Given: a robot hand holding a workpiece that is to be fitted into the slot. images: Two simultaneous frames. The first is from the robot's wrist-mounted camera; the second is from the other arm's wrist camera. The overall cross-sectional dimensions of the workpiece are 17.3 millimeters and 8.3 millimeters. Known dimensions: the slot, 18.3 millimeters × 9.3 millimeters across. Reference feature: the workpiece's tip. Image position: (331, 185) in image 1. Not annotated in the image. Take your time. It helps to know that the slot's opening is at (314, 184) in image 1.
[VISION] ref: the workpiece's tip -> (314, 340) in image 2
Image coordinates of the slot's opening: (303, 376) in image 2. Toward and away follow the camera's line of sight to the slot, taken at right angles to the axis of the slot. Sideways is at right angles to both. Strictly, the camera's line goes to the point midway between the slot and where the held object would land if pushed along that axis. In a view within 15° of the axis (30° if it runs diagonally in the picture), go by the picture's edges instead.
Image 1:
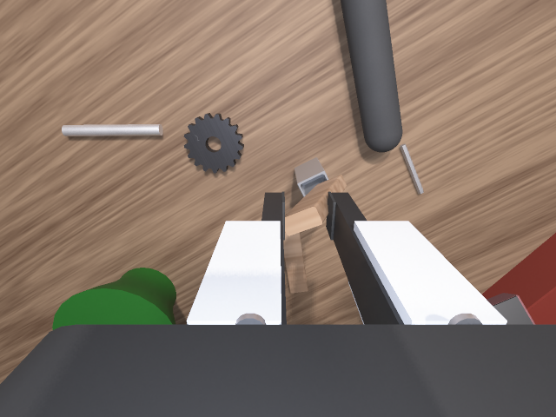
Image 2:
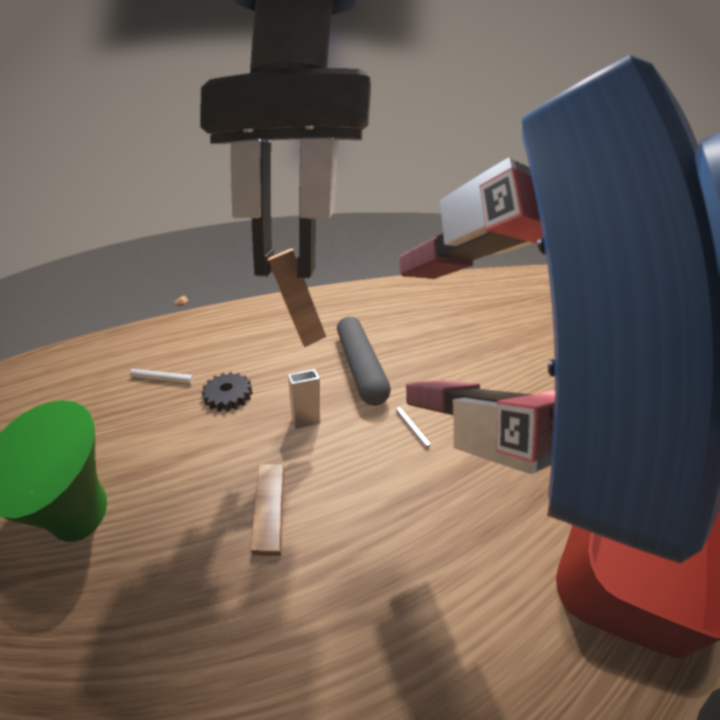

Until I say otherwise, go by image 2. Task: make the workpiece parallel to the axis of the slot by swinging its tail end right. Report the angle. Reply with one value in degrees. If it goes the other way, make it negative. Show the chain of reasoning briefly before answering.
Leading end at (314, 340)
50 mm back along its center line: (287, 274)
If it were straight, that would be at (314, 272)
The difference has a component of 26.6 px left
At about 1.57 px/mm, that's 26.6 / 1.57 = 16.9 mm
Its tail end leans asin(16.9 / 50) = 20° that way, so its leading end points right
=> 20
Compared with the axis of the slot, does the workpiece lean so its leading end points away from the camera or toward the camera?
Toward
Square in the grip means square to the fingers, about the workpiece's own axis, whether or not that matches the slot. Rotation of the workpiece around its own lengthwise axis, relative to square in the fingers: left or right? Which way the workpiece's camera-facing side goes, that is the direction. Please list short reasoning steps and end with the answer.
Across its leading end, its midline runs from (303, 345) to (325, 335)
Square in the fingers, that would run from (303, 343) to (325, 337)
So it's rolled about 28° right
=> Right
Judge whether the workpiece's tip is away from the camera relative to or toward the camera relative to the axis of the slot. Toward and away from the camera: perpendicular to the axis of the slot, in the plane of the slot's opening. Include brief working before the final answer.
Image 2: leading end at (314, 340), slot at (303, 376)
Image 1: leading end at (331, 185), slot at (314, 184)
Let g be the gap along the axis, d the offset away from image 2's camera, and s the offset to the right in image 2
s ≈ 8.3 mm
In image 2 it looks 24.6 mm out along the axis: 0.8 g + 0.6 d - 0.01 s = 24.6
In image 1 it looks 4.2 mm out along the axis: 0.31 g - 0.93 d + 0.19 s = 4.2
Solving: g = 26.4 mm, d = 6.0 mm
=> Away
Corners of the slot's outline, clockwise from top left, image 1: (299, 184), (323, 173), (329, 184), (305, 196)
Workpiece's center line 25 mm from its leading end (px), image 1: (322, 196)
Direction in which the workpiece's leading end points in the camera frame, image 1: [0.35, -0.30, 0.89]
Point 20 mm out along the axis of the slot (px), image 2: (302, 352)
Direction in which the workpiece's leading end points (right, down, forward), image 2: [0.29, 0.83, 0.48]
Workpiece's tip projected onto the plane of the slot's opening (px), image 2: (314, 371)
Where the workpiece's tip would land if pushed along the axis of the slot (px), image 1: (325, 174)
